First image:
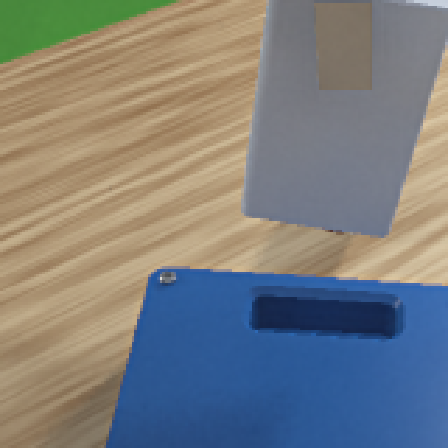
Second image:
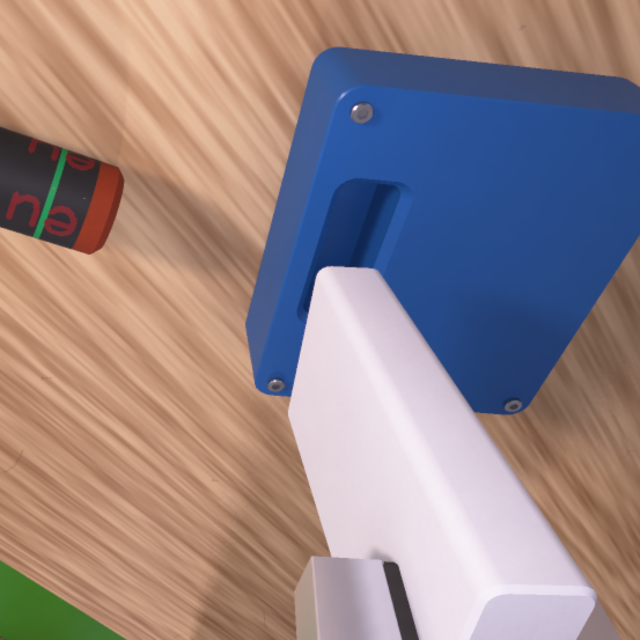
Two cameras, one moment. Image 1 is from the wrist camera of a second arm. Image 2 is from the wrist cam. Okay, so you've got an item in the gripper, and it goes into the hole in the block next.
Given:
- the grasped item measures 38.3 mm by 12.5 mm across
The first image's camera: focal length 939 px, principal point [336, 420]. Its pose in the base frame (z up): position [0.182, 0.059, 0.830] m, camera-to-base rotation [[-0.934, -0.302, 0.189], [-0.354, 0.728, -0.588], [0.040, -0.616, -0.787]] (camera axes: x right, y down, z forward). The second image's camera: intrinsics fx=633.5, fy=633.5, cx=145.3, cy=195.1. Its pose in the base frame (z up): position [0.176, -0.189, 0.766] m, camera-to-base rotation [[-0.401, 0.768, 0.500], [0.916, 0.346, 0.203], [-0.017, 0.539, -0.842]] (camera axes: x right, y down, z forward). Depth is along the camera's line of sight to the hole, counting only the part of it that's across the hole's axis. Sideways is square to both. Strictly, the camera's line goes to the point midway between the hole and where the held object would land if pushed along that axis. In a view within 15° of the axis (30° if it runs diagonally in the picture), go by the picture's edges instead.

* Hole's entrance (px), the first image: [323, 312]
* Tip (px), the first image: [315, 212]
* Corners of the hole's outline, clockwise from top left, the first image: [253, 289], [397, 298], [396, 335], [248, 325]
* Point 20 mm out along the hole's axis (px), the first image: [326, 256]
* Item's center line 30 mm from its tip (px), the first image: [337, 113]
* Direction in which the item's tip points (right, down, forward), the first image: [-0.18, 0.58, 0.79]
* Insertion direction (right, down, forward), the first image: [-0.04, 0.62, 0.79]
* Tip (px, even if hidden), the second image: [331, 347]
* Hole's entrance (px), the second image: [351, 259]
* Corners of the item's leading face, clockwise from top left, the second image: [320, 267], [379, 269], [341, 418], [288, 416]
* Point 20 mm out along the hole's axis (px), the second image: [375, 319]
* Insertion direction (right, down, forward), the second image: [0.02, -0.54, 0.84]
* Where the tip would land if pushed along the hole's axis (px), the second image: [306, 266]
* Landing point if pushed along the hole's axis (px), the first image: [313, 285]
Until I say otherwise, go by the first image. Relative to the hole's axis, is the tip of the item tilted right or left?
Left
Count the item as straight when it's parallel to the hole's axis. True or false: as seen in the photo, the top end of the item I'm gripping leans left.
False
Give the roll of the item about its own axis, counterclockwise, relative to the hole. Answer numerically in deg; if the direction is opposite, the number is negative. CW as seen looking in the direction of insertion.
2.1
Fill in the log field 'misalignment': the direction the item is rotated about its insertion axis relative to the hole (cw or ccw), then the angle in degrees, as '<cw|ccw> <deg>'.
ccw 2.1
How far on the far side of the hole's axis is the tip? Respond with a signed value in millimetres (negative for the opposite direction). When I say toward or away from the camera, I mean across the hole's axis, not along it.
10
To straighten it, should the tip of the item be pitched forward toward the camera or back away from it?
The tip should be pitched forward toward the camera.
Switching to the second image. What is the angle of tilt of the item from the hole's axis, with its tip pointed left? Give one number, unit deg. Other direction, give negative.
5.2
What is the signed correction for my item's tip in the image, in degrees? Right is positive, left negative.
5.2°
